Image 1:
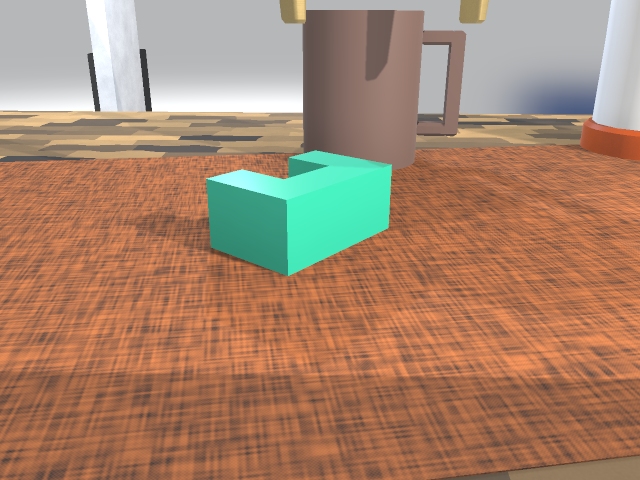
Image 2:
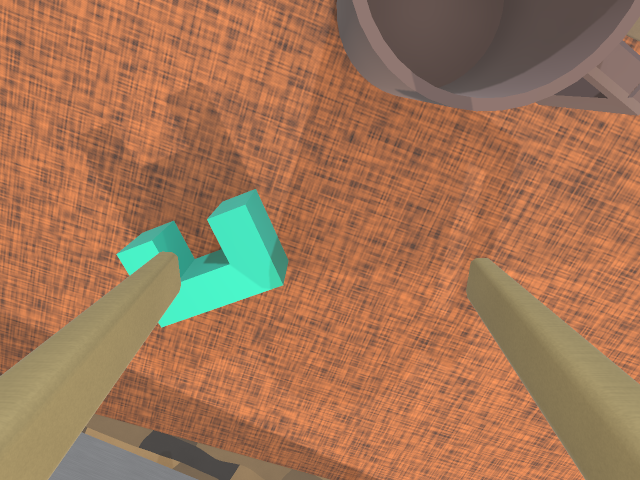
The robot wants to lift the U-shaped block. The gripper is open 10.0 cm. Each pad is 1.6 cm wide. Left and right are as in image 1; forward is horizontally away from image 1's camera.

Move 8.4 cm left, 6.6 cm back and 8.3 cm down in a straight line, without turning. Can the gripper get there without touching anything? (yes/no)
no
